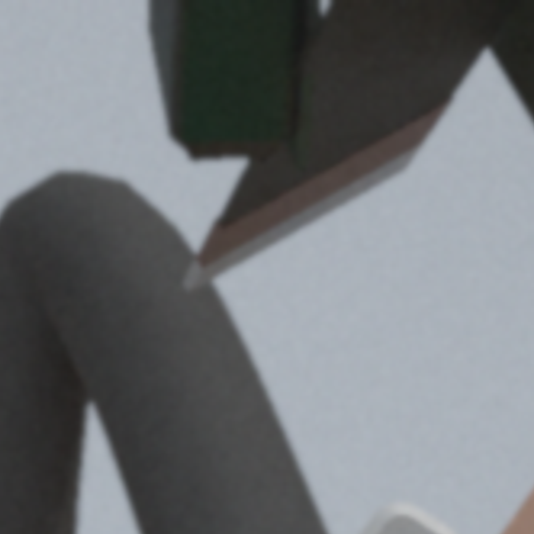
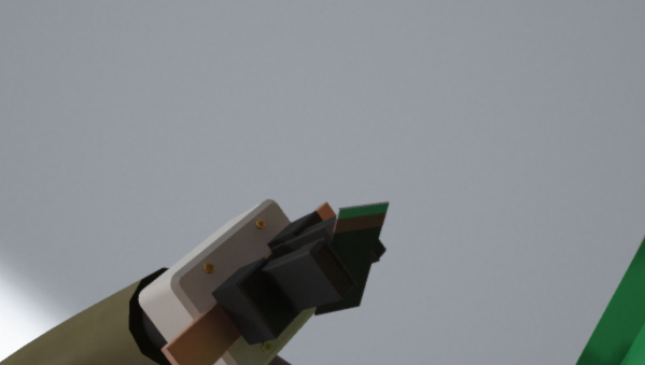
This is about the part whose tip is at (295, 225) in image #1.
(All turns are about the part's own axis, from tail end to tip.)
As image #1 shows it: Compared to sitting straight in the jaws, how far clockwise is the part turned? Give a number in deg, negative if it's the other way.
-31

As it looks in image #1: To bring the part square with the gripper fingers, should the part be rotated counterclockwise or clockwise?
clockwise

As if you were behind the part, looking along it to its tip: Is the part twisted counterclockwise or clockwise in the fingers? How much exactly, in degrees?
31 degrees counterclockwise

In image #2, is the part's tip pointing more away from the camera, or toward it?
toward

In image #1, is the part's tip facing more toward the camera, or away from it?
away

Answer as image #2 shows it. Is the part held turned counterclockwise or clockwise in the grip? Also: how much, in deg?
31 degrees clockwise
